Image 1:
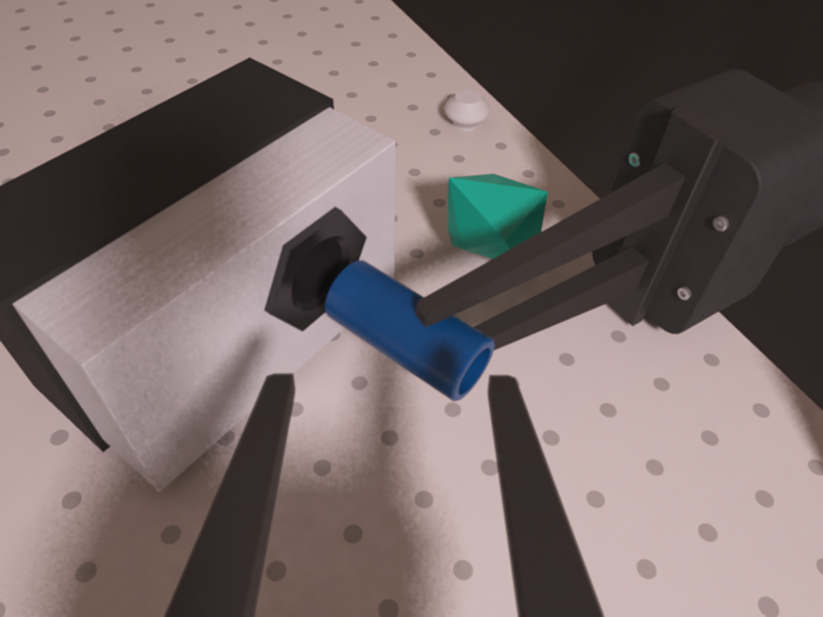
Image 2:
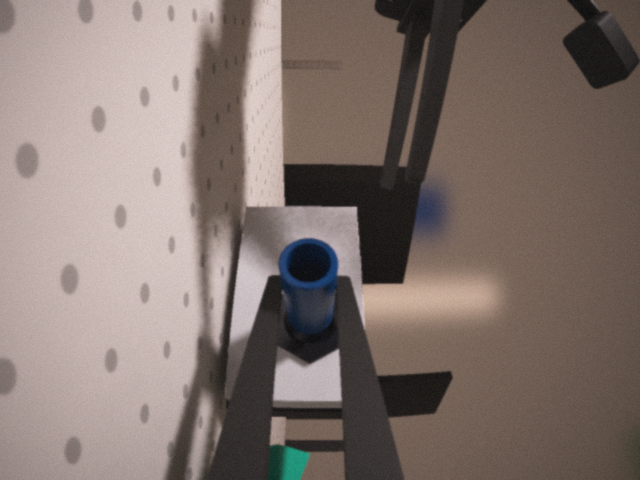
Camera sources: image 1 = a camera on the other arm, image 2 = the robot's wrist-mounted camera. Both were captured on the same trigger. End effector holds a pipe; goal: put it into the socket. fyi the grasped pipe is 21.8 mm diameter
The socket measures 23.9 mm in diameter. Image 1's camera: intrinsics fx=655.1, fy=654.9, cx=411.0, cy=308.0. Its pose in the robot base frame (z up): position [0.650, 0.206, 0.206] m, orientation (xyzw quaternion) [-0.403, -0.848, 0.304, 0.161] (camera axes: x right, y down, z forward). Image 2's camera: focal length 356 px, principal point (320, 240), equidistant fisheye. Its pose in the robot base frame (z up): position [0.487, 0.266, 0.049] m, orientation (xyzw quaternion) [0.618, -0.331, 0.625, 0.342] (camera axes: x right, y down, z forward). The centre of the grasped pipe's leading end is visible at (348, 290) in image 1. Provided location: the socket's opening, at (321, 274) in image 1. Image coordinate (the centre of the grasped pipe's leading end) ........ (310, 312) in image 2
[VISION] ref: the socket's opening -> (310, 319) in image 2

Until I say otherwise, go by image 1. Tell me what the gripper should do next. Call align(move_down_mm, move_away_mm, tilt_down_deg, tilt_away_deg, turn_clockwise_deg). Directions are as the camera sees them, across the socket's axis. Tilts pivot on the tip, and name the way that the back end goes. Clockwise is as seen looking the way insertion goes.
align(0.3, -0.5, 0, 0, 0)
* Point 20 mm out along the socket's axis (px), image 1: (368, 303)
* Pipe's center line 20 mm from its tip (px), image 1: (396, 321)
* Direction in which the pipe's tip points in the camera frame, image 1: [-0.78, -0.49, 0.38]
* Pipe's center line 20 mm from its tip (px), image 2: (309, 295)
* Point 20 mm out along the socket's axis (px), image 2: (310, 304)
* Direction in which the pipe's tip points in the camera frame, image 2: [-0.01, 0.54, 0.84]
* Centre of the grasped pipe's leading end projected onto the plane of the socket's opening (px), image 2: (310, 320)
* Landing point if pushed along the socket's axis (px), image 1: (323, 273)
